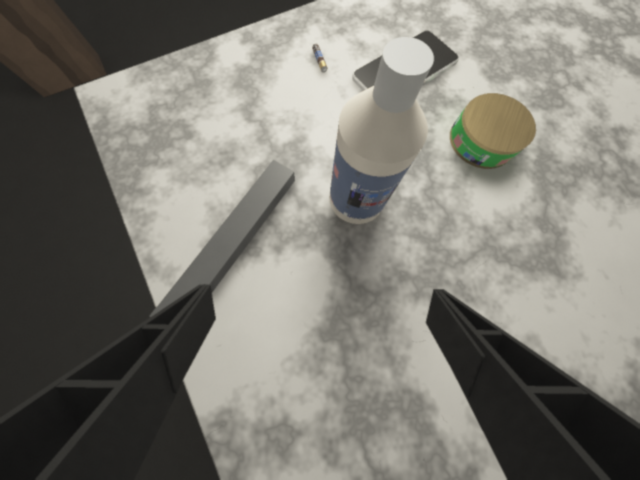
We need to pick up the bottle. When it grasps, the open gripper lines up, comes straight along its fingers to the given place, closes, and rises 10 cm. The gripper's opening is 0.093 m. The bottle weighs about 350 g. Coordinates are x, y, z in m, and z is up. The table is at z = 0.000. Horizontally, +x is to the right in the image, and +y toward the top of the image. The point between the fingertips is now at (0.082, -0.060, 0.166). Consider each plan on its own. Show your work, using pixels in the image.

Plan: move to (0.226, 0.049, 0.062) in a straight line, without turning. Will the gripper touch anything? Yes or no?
Path of the gripper's tip: (322, 304) to (468, 192)
Height above the table: 0.166 m to 0.062 m
Nothing is in the way.
Answer: No

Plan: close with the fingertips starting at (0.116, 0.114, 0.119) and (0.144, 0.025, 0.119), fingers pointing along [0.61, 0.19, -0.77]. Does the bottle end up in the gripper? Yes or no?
Open fingertips: (361, 84) and (406, 183)
Their height above the table: 0.119 m
Way in: clear.
The fingers overlap it by 0.031 m from their tips.
Width at the pads: 0.066 m
Once gripped, the pads press on it head-on.
Weight: about 350 g
Center of mass: (369, 163)
The pads can hold that.
Answer: Yes
